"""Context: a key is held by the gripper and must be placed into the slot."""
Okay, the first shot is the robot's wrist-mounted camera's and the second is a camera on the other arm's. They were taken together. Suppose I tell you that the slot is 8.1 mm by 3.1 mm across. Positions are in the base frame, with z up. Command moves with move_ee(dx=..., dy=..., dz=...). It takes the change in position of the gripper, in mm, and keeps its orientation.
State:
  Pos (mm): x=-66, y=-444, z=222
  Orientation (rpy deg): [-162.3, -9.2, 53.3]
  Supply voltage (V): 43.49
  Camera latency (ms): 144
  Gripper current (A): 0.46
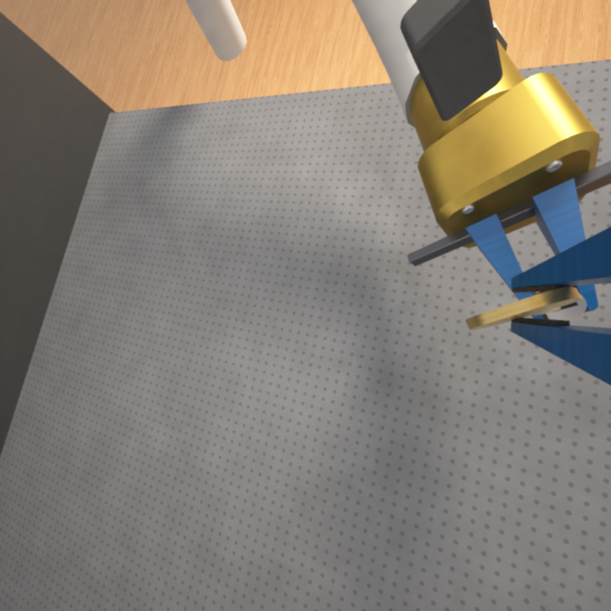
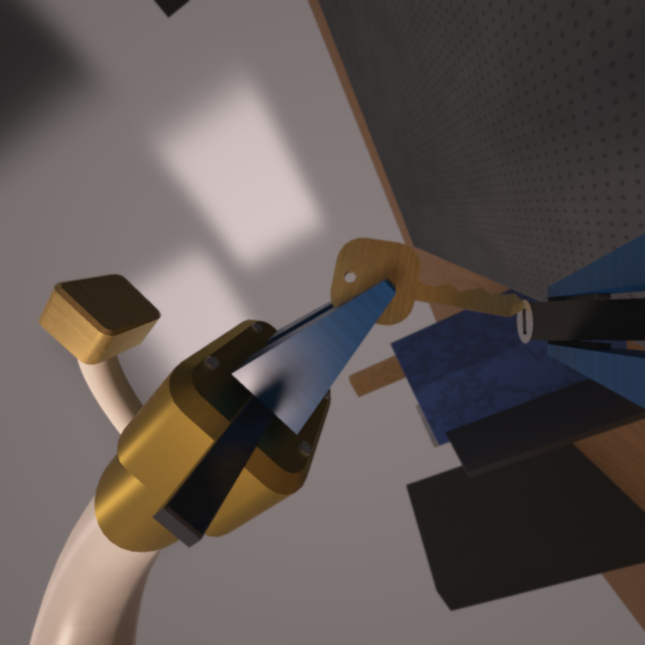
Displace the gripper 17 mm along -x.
move_ee(dx=-17, dy=0, dz=0)
